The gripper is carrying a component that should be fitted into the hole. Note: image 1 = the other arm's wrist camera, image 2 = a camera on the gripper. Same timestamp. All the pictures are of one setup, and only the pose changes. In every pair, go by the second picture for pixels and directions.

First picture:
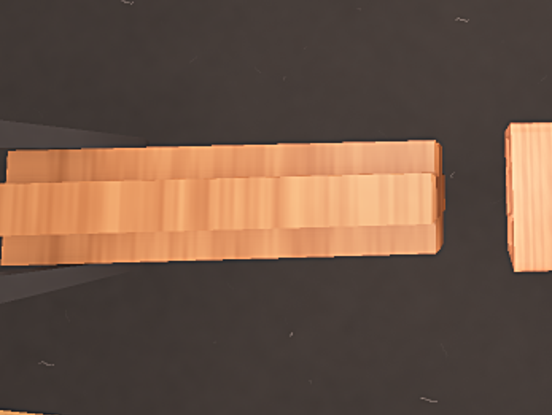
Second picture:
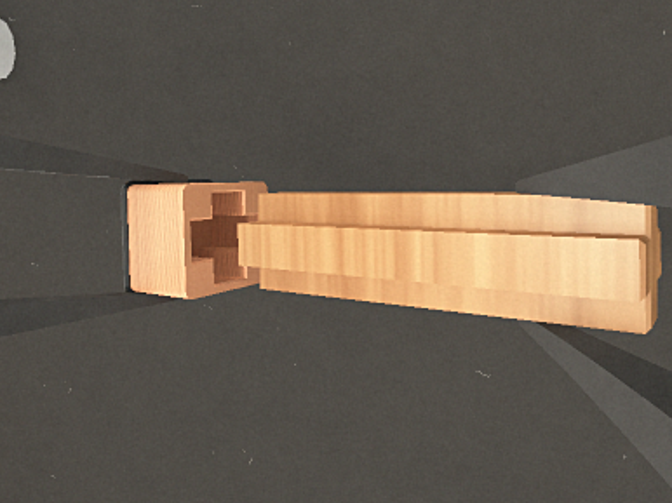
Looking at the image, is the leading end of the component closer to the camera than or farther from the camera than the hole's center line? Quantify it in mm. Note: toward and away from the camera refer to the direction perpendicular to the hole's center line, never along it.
0 mm

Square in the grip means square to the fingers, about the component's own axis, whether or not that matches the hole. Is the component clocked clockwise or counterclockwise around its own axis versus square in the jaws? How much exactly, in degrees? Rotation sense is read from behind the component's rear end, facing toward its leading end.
0 degrees

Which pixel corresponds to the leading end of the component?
(271, 238)

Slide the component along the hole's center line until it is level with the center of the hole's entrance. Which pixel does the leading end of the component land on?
(230, 236)

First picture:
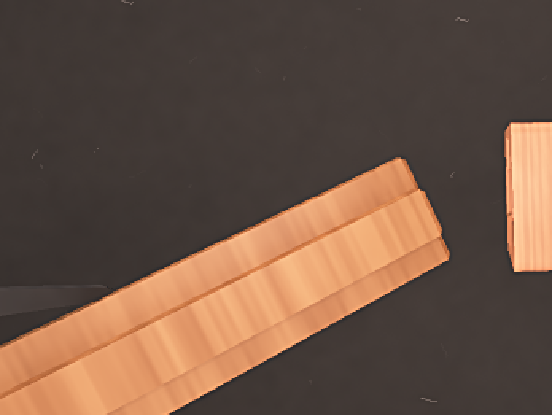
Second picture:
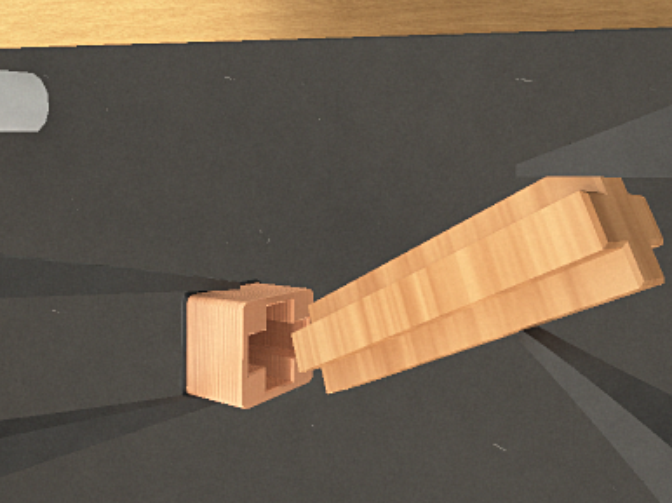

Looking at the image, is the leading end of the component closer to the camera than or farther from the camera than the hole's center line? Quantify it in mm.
closer, 1 mm

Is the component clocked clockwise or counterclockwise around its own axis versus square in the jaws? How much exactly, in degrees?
clockwise, 5 degrees

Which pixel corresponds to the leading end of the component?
(330, 346)

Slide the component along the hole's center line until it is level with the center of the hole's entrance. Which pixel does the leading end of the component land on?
(279, 337)
